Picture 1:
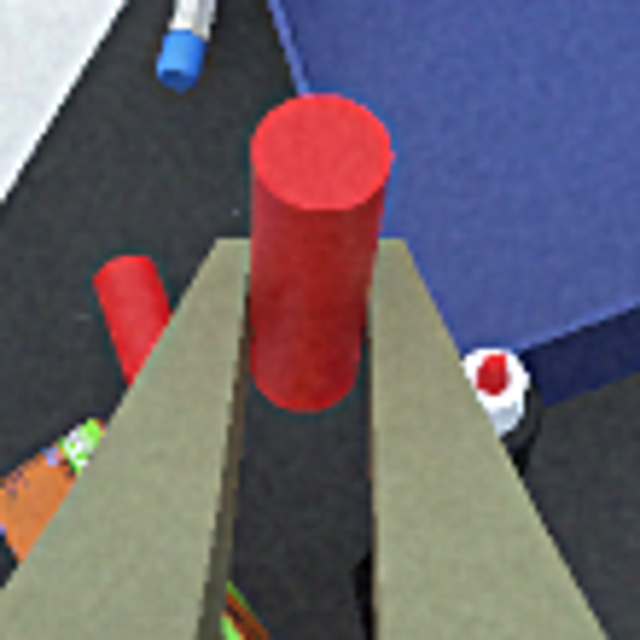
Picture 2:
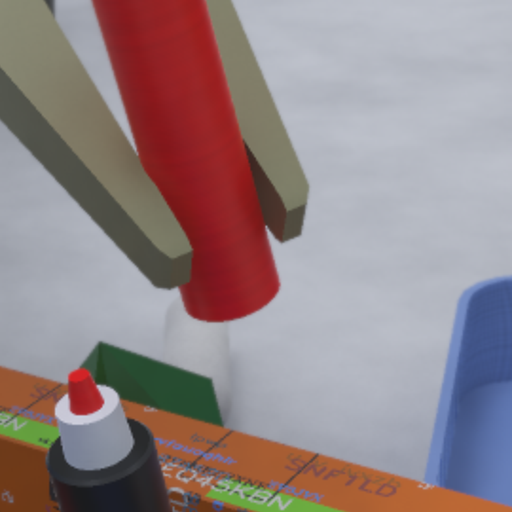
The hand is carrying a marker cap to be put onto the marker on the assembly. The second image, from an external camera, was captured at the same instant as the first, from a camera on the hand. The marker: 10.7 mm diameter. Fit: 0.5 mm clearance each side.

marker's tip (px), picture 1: [495, 360]
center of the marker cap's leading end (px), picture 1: [304, 363]
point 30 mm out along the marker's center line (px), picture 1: [520, 242]
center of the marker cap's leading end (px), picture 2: [232, 295]
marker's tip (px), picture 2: [78, 375]
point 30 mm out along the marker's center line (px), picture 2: [28, 196]
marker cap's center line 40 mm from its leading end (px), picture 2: [162, 49]
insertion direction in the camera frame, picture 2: [0.25, 0.79, 0.56]
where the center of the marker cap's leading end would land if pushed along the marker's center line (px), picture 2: [233, 302]
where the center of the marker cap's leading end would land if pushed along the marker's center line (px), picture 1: [304, 367]
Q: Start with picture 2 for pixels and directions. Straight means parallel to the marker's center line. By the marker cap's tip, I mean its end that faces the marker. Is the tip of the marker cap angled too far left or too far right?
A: Too far right
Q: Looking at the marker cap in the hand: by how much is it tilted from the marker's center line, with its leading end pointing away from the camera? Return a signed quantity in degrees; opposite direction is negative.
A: -2
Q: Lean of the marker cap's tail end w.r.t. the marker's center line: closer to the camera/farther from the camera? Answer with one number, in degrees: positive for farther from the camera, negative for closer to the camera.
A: +2
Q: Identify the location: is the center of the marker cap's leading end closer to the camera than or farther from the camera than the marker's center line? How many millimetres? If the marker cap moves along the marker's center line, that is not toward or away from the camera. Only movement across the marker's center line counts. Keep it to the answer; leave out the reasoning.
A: farther, 9.0 mm
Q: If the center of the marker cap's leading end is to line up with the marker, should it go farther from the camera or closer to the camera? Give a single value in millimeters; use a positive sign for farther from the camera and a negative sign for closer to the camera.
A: -9.0
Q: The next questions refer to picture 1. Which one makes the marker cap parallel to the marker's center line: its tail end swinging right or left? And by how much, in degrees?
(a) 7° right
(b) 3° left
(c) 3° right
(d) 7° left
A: b
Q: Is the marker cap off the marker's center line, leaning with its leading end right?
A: no
